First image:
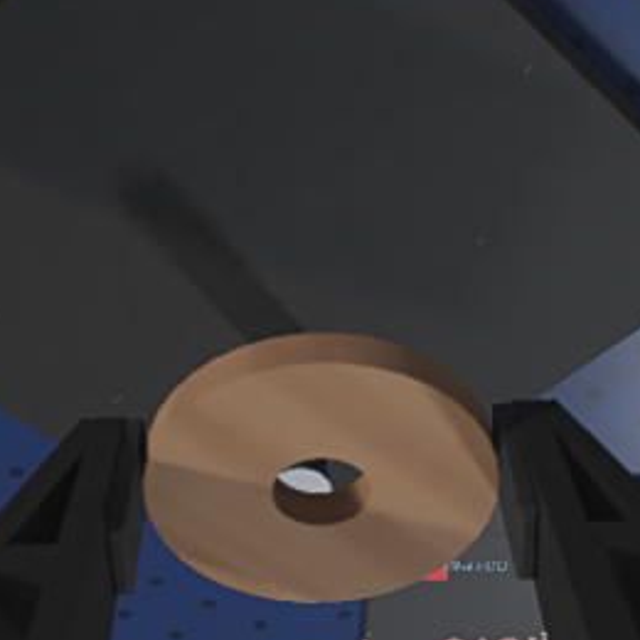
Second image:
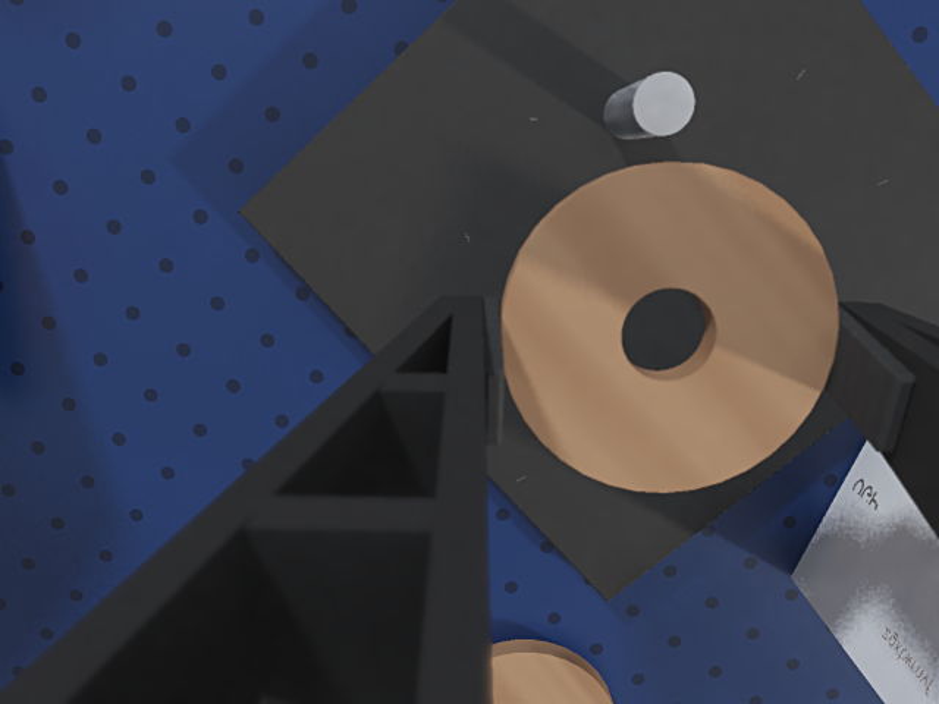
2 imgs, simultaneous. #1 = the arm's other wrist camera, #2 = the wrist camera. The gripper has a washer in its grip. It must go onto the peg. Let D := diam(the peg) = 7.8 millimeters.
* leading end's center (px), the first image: (320, 459)
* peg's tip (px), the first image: (299, 490)
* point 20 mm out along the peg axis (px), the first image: (302, 621)
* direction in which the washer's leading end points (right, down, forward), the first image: [-0.01, -0.62, 0.78]
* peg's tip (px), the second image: (663, 104)
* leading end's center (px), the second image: (659, 327)
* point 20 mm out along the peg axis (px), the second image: (707, 91)
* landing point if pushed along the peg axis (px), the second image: (628, 298)
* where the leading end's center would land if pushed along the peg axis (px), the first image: (315, 340)

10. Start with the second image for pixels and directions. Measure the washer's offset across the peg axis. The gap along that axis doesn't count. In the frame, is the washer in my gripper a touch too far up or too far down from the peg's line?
down

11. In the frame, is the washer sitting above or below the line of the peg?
Below

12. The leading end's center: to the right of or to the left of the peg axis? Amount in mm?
left, 3.3 mm

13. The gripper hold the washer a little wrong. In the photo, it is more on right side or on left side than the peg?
Left side

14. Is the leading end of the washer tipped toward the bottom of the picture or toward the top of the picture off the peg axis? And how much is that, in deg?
down, 1°

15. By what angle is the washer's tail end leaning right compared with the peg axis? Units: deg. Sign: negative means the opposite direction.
0
